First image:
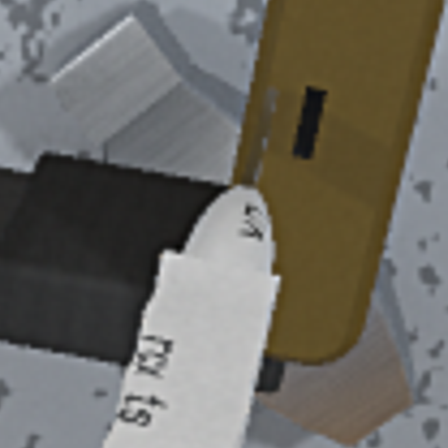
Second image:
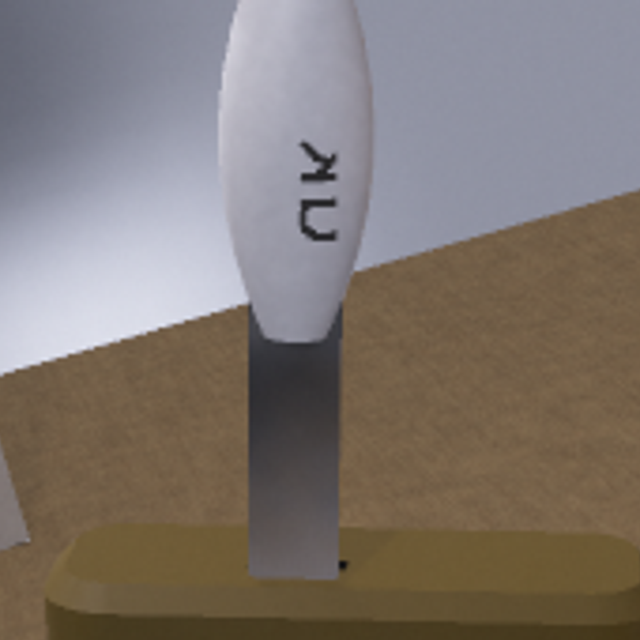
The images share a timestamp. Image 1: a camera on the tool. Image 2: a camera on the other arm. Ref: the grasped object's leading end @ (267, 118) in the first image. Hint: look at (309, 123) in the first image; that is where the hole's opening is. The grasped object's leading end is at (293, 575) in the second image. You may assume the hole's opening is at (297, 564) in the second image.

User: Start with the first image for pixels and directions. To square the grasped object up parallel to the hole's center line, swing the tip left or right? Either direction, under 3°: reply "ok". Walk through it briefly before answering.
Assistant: Tip at (267, 118)
30 mm back along its center line: (209, 329)
If it were straight, that would be at (211, 323)
The difference has a component of 0.3 px left
At about 15.49 px/mm, that's 0.3 / 15.49 = 0.0 mm
Its back end leans asin(0.0 / 30) = 0° that way
Answer: ok
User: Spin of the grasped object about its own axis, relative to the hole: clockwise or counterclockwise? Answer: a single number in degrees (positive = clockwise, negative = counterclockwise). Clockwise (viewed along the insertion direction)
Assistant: 0
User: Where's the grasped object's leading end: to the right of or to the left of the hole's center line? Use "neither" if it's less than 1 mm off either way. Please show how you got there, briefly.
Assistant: Tip at (267, 118), hole at (309, 123)
Gap along the axis ≈ 0.5 mm
Pushed straight in, it lands at (267, 114)
Its miss has a component of 42.1 px left
Scale that way ≈ 13.74 px/mm
Offset = 42.1 / 13.74 = 3.1 mm
Answer: Left
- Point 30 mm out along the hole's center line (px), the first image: (258, 329)
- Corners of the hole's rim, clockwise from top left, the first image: (306, 86), (327, 90), (311, 160), (291, 155)
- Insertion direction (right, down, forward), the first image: [0.18, -0.63, 0.76]
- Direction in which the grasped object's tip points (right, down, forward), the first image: [0.19, -0.64, 0.75]
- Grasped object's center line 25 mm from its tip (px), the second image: (296, 107)
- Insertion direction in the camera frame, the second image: [0.00, 0.88, 0.48]
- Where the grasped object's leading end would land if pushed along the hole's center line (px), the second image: (293, 584)
